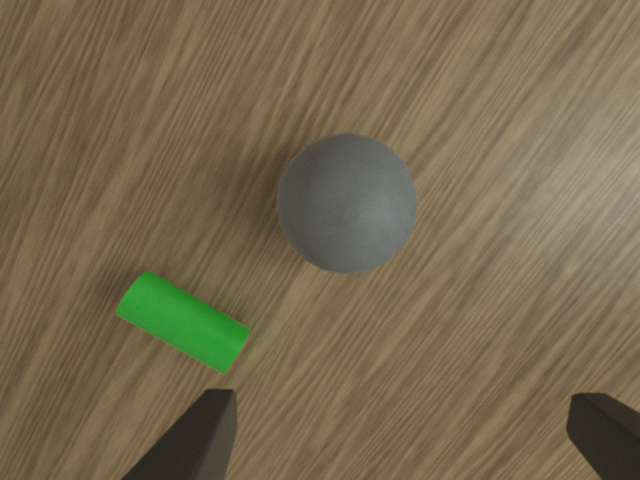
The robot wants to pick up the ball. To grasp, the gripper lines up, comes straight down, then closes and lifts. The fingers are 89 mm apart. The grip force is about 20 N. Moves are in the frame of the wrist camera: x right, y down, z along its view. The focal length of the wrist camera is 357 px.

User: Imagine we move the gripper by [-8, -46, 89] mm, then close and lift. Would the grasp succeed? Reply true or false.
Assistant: true

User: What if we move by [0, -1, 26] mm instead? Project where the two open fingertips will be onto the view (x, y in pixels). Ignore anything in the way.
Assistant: [254, 371] and [515, 373]

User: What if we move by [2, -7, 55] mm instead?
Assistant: [271, 331] and [482, 333]

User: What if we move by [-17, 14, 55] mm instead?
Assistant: [227, 379] and [437, 381]
